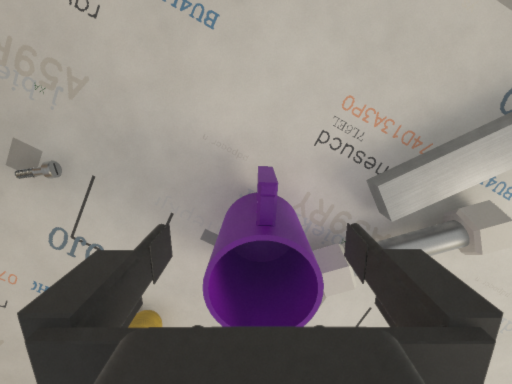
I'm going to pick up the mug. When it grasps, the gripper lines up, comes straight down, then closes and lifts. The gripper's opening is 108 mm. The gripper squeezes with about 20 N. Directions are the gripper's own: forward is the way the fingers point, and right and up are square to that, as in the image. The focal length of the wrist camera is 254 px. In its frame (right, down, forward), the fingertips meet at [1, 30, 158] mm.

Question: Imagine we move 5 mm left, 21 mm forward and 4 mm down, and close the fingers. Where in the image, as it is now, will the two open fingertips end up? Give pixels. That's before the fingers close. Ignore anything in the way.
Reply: [174, 232] and [327, 231]

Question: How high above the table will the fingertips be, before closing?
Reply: 62 mm

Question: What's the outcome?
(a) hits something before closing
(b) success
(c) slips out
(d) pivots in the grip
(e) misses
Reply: b
